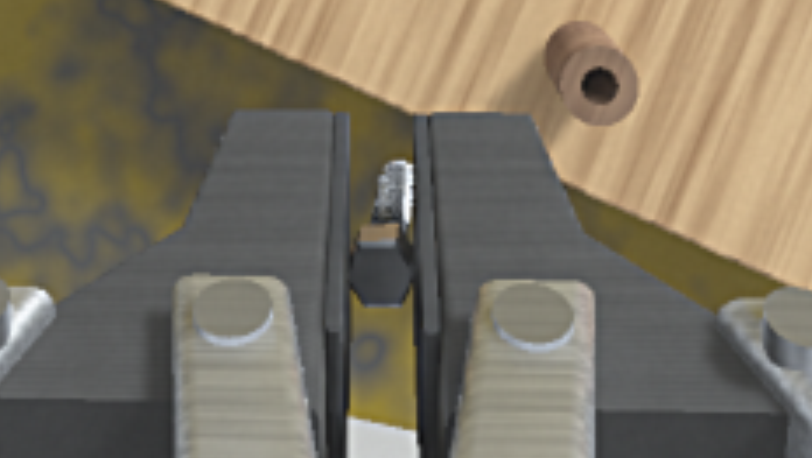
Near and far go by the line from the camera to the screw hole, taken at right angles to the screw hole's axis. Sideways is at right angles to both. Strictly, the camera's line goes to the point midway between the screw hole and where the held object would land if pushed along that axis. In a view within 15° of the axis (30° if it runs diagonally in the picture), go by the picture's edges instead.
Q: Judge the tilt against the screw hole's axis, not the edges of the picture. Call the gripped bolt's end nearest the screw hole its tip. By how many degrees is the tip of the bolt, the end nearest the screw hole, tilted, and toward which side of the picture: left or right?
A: 6° to the right
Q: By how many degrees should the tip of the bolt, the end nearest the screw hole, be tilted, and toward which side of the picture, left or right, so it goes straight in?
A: 6° to the left
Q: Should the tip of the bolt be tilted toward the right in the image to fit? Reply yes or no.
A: no
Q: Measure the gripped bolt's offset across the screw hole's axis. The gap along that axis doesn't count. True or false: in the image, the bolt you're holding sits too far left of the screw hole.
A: True
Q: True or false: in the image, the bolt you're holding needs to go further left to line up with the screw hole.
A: False
